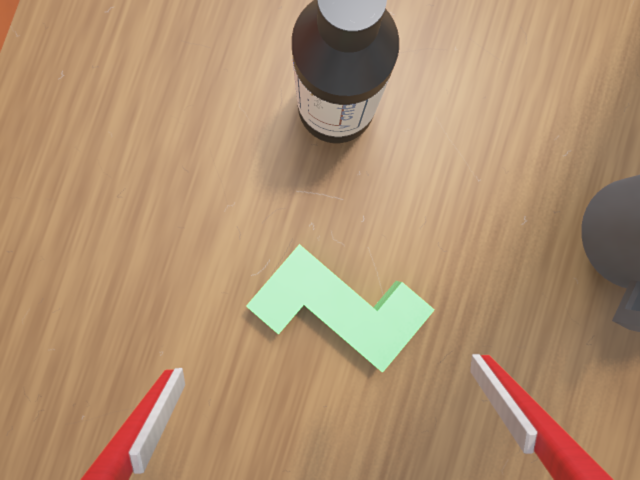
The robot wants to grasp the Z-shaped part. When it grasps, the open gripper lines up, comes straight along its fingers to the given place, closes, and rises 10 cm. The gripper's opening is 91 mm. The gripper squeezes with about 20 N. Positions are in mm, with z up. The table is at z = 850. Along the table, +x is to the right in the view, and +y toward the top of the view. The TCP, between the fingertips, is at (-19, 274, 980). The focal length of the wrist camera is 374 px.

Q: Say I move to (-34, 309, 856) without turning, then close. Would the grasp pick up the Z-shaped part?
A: No

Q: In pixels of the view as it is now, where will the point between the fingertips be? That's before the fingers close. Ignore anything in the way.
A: (297, 259)

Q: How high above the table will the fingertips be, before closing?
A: 6 mm
